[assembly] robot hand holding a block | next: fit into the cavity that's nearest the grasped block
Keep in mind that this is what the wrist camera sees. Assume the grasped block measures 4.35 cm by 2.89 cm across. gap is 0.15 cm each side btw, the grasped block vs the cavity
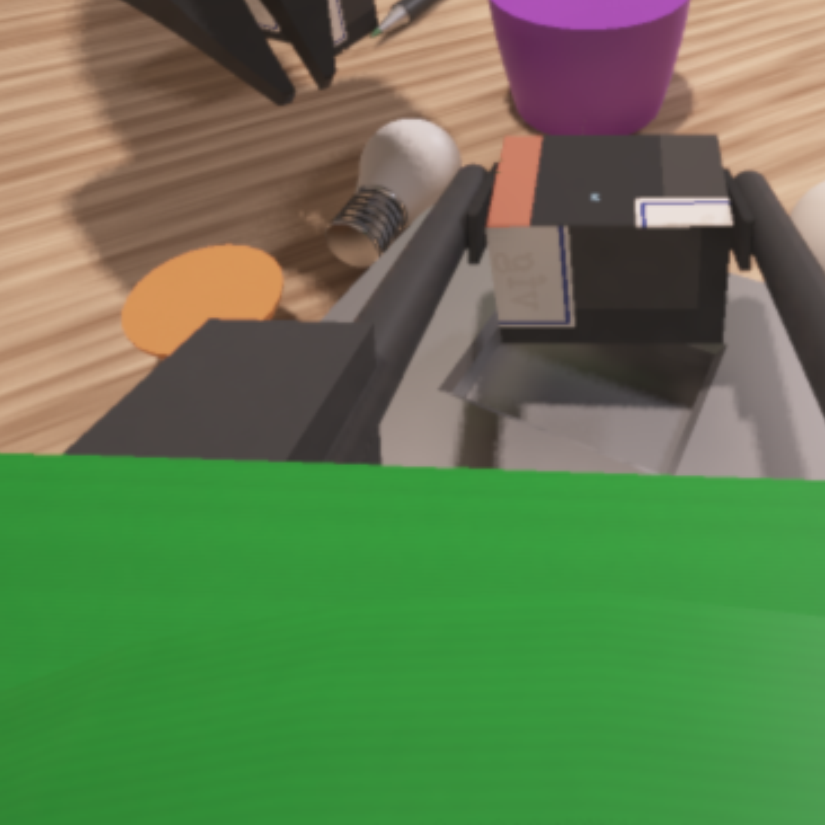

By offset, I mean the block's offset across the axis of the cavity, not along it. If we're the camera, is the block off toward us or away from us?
away from us

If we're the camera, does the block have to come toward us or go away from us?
toward us

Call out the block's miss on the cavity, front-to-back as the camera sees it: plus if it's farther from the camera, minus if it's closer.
+10.4 mm

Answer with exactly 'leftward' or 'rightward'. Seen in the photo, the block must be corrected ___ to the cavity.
leftward

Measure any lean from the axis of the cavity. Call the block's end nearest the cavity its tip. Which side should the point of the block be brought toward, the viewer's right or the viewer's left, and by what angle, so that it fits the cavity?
The viewer's left, 2.4°

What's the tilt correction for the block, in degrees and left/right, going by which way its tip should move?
2.4° left

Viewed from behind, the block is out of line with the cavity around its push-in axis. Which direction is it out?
Counterclockwise

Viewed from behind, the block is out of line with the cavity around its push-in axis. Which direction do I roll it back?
Clockwise

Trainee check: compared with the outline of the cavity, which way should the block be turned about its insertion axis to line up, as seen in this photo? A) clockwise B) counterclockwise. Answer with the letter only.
A
